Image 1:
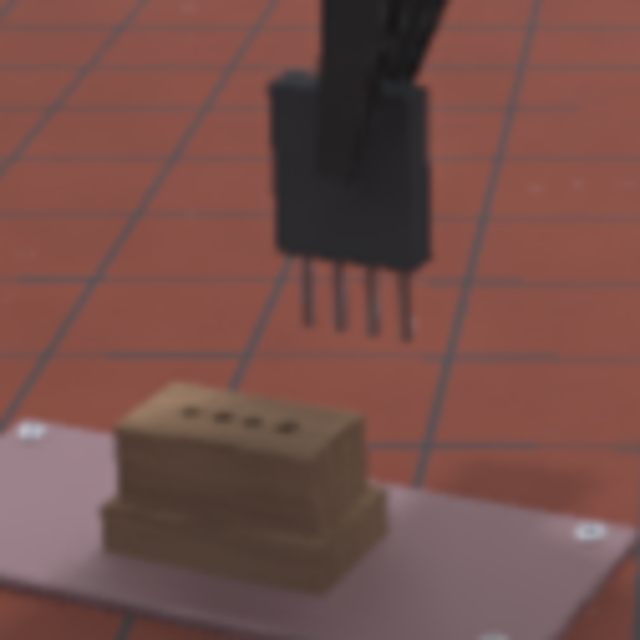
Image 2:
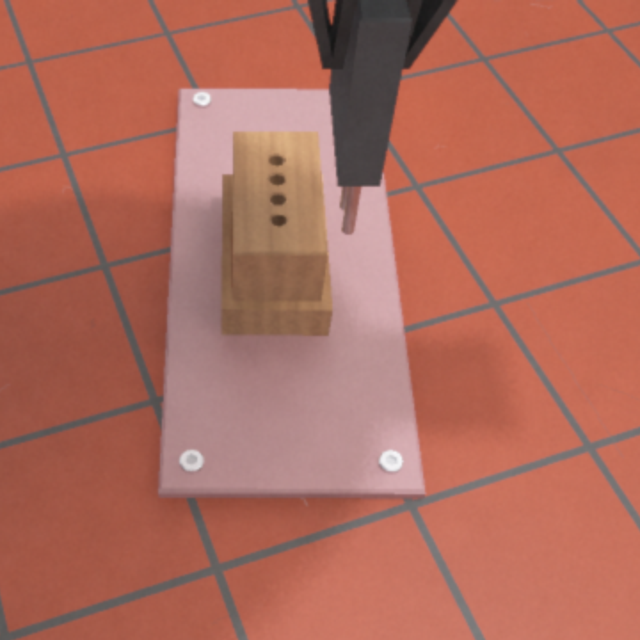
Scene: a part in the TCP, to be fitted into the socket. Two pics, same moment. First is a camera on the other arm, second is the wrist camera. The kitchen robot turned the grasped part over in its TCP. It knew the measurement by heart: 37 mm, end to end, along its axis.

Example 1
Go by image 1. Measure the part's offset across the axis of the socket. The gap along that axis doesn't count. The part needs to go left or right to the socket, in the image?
Left
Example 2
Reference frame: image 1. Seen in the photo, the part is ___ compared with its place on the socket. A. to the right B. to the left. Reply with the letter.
A
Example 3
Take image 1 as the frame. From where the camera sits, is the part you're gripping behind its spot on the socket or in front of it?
Behind
